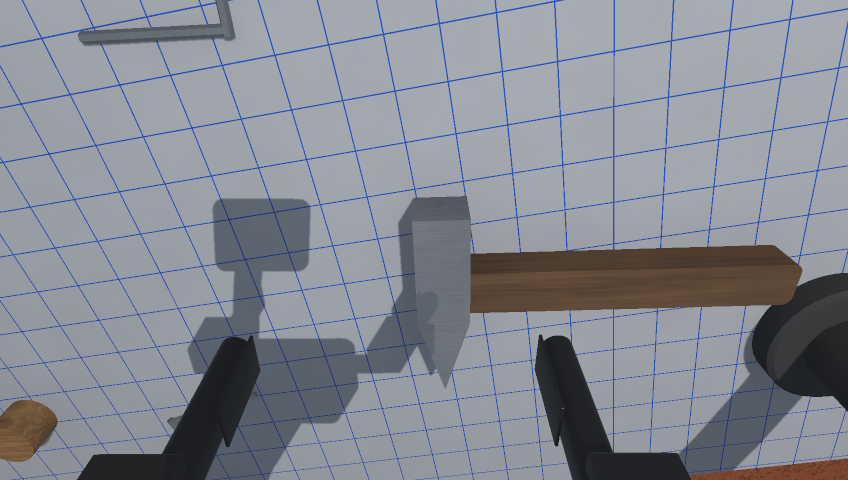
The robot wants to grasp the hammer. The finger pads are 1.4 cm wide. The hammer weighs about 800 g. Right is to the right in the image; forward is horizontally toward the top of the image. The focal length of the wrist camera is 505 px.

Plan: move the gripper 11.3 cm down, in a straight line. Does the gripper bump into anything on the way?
No.
